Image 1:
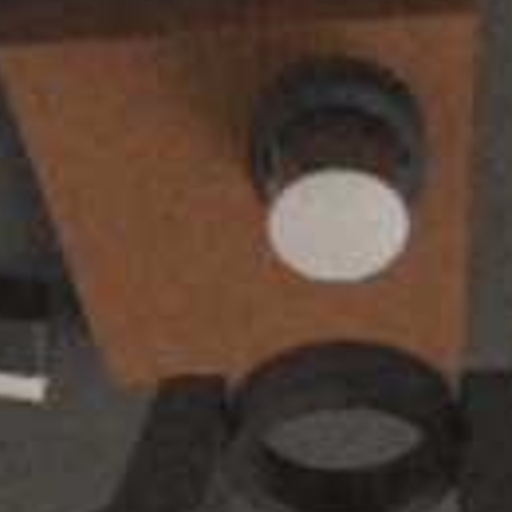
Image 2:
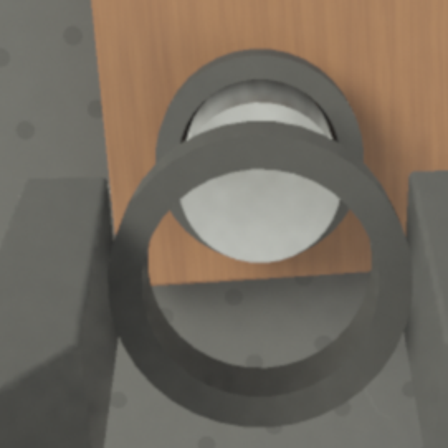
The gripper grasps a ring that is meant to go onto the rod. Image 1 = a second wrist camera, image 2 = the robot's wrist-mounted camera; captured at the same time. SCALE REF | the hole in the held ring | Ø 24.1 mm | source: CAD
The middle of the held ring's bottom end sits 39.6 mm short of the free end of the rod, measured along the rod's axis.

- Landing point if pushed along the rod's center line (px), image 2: x=258, y=183
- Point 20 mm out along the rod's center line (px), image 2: x=260, y=219
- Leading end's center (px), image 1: x=343, y=416
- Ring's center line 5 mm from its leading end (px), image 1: x=343, y=445
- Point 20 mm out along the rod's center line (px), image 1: x=339, y=315
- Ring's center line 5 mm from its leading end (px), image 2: x=259, y=275
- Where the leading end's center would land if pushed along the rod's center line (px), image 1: x=339, y=228
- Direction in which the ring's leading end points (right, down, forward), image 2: [0.01, -0.28, 0.96]
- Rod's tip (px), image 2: x=260, y=183

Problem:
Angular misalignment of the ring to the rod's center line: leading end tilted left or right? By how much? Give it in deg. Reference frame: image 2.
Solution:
0.0°

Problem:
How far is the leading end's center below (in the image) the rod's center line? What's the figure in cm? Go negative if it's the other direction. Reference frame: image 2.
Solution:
0.0

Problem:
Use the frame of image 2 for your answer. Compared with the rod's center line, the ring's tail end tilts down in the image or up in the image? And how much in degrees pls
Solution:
Up, 0.2°

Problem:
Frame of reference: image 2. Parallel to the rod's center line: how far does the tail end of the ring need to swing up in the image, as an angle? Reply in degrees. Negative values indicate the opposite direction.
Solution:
-0.2
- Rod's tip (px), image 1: x=338, y=228
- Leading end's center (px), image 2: x=259, y=262
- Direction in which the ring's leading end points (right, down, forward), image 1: [-0.01, -0.79, 0.61]
